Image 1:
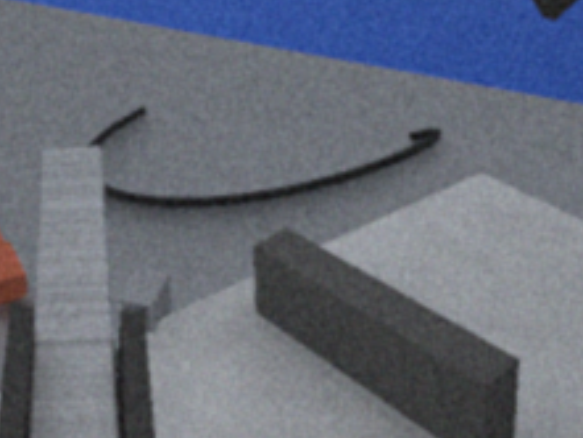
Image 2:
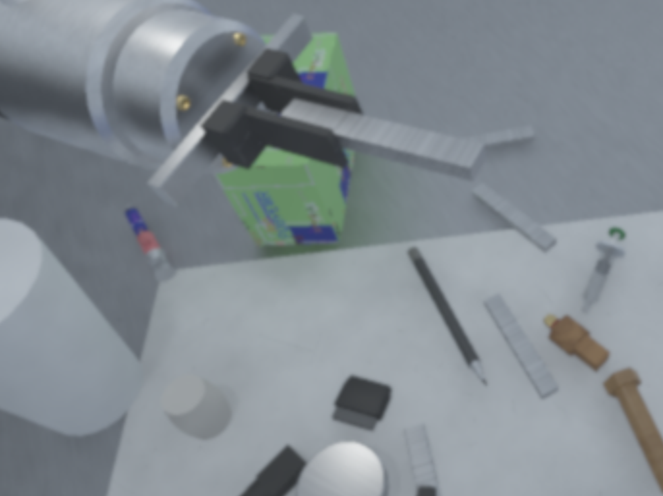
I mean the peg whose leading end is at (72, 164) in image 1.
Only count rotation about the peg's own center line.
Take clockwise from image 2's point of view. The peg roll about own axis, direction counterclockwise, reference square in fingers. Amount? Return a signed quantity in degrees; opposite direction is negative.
-5

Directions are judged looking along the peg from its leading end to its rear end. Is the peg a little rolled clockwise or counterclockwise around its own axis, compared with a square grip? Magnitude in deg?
clockwise, 5°

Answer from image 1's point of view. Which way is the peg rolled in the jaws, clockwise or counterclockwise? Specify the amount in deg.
counterclockwise, 5°
